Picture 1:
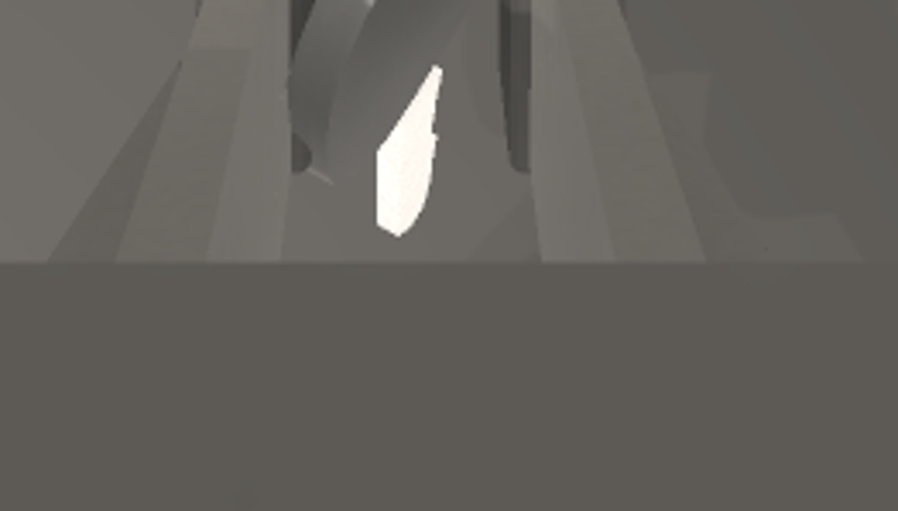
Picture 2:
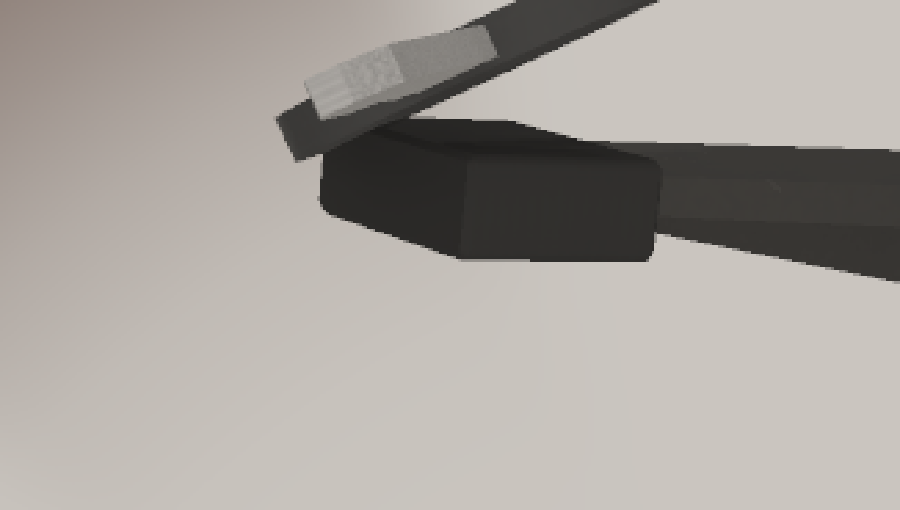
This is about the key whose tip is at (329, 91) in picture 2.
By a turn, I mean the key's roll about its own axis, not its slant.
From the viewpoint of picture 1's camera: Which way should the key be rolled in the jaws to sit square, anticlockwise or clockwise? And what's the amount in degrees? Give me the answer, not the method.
Anticlockwise, 31°

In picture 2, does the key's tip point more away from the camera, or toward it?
Toward

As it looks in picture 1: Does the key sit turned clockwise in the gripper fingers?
Yes

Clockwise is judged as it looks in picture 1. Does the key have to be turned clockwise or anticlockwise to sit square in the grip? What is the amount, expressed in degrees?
Anticlockwise, 31°

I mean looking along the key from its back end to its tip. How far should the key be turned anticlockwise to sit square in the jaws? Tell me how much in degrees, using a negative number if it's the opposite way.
31
